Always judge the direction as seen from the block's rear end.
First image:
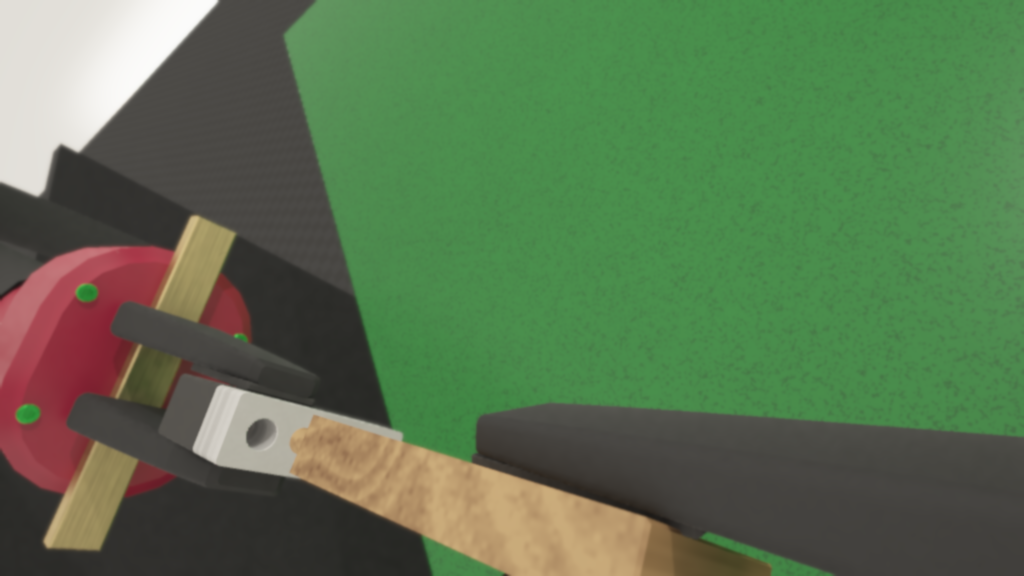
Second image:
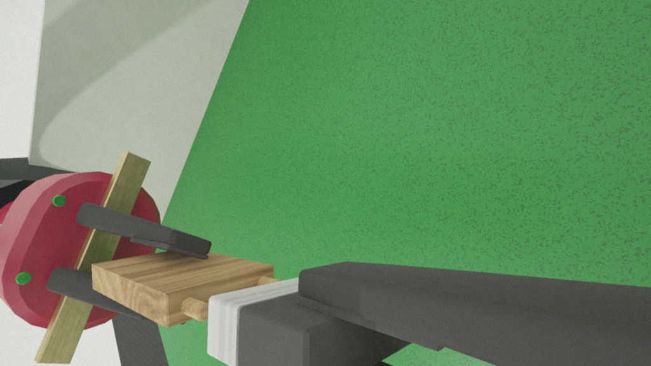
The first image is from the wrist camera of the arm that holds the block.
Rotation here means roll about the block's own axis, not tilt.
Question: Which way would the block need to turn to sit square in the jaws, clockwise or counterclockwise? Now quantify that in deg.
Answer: 23° counterclockwise
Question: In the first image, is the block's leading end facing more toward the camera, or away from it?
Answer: away
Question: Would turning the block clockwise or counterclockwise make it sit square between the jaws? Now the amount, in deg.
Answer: 23° counterclockwise
